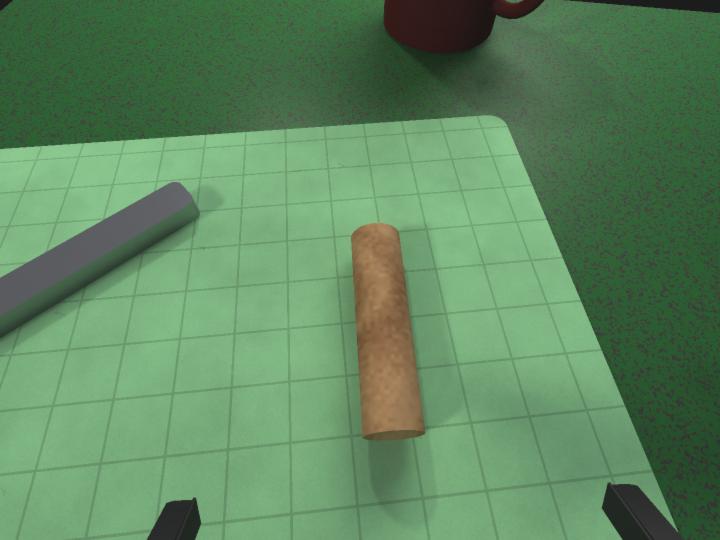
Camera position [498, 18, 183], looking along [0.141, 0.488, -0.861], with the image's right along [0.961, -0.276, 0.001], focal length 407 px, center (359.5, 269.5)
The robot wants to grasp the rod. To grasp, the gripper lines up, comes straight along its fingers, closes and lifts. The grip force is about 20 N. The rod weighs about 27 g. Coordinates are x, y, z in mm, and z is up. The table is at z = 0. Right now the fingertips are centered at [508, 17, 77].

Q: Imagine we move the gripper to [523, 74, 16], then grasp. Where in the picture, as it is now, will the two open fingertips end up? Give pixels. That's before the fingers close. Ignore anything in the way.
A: [271, 348] and [486, 342]

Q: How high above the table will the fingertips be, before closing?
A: 16 mm

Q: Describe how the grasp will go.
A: It's held firmly, and lifts cleanly.

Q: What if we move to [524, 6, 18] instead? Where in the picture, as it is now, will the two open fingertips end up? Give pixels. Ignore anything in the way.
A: [307, 532] and [575, 521]

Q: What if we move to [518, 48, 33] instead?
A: [260, 404] and [516, 396]

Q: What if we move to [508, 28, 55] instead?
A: [221, 465] and [542, 454]

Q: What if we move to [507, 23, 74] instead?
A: [194, 484] and [579, 470]

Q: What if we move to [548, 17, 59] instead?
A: [365, 464] and [695, 452]
